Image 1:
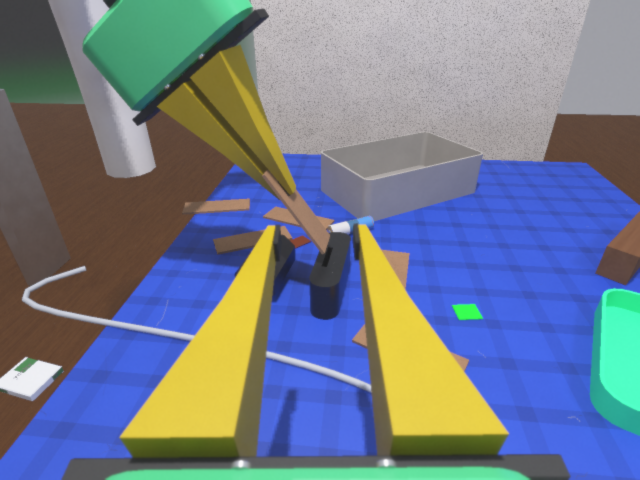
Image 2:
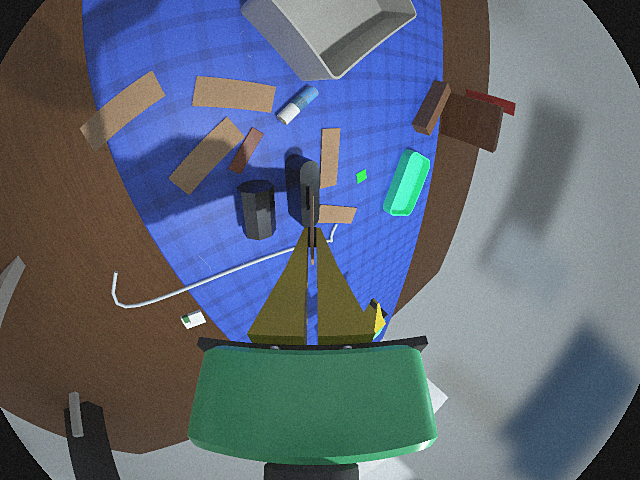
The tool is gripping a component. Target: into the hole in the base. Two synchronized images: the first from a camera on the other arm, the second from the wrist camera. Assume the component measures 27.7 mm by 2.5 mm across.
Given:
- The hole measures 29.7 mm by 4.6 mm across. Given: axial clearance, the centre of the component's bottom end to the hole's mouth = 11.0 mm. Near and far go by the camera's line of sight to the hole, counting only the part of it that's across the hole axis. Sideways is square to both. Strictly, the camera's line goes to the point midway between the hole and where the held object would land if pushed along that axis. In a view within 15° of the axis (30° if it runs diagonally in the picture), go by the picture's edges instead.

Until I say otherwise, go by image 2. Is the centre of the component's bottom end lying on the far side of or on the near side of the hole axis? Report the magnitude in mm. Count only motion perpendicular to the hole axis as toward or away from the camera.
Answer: Near side, 1.6 mm

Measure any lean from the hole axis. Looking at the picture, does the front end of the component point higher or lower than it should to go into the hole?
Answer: higher

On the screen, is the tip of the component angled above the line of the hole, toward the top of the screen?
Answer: Yes

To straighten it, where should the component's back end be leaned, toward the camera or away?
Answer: It should be leaned away from the camera.
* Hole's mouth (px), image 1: (327, 256)
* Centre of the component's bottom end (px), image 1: (326, 244)
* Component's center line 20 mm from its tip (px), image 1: (312, 226)
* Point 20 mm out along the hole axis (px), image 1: (327, 236)
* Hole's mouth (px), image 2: (307, 198)
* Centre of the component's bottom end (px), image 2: (312, 201)
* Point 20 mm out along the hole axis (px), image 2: (318, 205)
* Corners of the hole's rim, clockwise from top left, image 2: (305, 186), (309, 185), (309, 209), (306, 210)
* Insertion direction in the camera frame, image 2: [-0.57, -0.49, 0.66]
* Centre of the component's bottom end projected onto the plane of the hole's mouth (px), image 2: (306, 197)
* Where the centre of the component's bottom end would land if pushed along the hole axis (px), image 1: (326, 255)

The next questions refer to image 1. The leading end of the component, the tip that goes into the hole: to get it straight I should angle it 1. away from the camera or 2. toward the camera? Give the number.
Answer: 1

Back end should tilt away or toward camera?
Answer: toward
